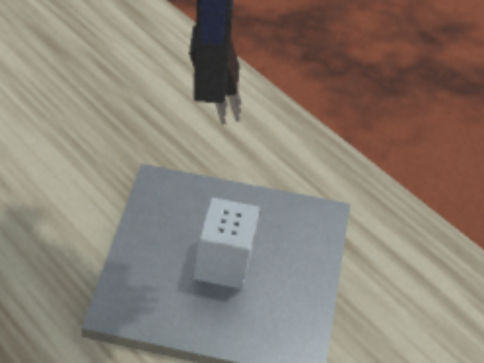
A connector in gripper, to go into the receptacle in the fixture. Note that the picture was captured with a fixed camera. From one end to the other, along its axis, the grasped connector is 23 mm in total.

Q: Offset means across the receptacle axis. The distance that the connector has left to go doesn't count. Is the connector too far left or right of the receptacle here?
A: left
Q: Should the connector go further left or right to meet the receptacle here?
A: right
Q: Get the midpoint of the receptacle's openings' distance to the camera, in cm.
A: 27.7 cm
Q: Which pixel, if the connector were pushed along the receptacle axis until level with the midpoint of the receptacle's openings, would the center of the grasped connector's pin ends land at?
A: (217, 216)
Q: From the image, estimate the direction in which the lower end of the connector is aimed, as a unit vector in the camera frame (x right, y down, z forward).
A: [0.33, 0.70, 0.63]
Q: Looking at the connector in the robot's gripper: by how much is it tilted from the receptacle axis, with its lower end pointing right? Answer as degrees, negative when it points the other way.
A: 21
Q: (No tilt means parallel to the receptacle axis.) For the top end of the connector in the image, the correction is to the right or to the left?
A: right
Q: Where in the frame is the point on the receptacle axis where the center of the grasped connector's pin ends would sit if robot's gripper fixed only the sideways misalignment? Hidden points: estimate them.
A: (246, 118)
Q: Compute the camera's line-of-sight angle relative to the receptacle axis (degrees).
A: 46°
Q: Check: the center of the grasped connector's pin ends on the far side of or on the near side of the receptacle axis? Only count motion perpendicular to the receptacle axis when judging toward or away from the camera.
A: Far side
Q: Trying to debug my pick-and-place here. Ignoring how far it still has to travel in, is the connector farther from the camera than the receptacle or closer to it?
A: Farther
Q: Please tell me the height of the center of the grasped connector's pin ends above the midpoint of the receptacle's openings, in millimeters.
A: 35.5 mm
